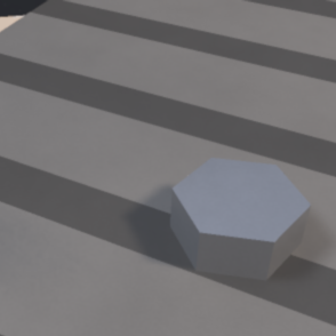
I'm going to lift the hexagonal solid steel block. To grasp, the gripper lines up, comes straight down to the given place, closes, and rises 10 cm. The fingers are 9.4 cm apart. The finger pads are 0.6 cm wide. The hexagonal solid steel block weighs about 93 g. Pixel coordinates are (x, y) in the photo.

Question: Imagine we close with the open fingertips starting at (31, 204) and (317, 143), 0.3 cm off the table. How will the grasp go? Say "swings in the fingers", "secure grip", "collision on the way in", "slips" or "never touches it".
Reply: never touches it
